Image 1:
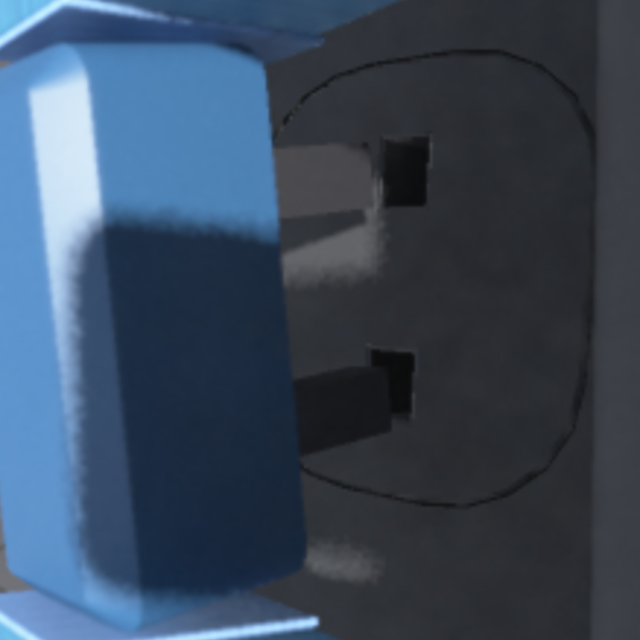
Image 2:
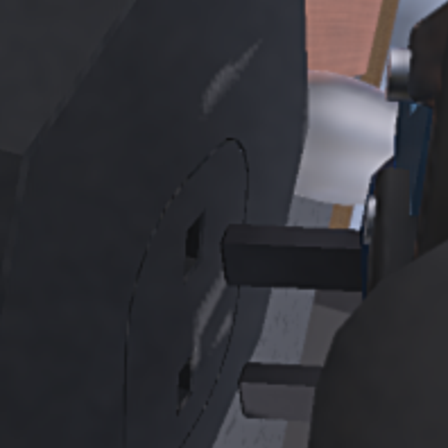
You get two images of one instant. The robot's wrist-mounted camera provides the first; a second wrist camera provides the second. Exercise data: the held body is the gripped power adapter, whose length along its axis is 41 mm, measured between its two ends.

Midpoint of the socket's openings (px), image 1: [396, 279]
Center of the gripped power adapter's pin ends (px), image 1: [366, 288]
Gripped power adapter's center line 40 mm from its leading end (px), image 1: [23, 348]
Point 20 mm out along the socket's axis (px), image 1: [280, 270]
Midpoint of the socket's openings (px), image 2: [190, 317]
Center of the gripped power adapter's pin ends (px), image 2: [234, 325]
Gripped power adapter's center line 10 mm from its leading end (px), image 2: [312, 329]
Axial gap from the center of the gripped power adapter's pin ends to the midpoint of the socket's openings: 6.1 mm
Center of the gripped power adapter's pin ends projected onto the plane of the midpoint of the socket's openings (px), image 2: [189, 312]
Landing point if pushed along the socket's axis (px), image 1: [398, 289]
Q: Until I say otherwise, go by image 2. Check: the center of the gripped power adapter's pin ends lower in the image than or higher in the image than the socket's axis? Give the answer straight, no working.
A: Higher
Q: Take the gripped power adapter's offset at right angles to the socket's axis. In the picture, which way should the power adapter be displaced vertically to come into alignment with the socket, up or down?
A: Down
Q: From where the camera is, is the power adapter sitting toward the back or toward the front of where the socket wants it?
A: front
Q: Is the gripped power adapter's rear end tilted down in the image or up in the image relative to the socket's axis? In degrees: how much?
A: Up, 13°
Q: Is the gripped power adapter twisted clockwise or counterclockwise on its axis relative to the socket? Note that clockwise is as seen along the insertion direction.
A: Counterclockwise
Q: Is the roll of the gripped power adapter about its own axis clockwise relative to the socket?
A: No
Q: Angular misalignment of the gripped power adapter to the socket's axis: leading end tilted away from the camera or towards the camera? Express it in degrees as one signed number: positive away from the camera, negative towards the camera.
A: -1
